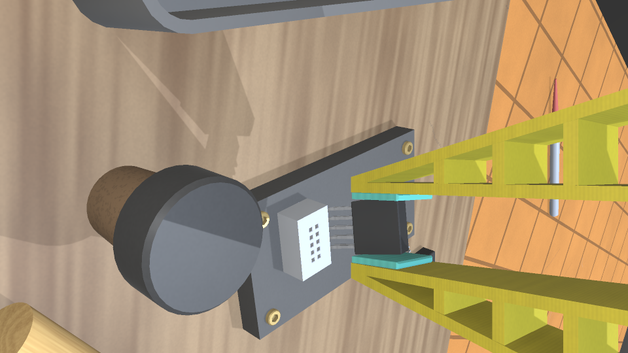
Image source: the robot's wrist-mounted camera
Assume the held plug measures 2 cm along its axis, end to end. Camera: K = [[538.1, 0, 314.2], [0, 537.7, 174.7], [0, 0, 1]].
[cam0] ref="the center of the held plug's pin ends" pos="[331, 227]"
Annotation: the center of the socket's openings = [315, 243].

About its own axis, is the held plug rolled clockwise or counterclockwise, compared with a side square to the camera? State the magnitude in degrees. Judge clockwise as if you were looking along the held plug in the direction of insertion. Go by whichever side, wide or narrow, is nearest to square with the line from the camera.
counterclockwise, 5.9°
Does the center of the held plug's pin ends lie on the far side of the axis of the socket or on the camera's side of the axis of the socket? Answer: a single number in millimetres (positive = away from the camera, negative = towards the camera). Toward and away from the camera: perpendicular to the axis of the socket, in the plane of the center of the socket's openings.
-9.2
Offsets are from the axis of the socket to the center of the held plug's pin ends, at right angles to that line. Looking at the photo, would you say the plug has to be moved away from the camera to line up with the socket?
Yes
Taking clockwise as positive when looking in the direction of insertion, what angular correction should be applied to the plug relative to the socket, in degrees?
-18.6°
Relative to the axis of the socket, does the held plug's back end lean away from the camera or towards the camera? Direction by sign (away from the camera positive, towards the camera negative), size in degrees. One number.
9.6
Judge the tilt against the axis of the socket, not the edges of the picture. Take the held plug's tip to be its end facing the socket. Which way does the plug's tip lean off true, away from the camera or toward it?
Toward
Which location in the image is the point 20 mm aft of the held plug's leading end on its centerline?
[402, 225]
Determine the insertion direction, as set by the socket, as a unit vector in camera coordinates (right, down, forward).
[-0.72, -0.22, 0.66]
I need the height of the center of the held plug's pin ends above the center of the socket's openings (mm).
10.7 mm
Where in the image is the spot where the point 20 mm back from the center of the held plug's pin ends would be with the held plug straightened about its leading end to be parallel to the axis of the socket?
[391, 250]
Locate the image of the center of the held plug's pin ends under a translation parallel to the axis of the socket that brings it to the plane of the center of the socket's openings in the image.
[303, 216]
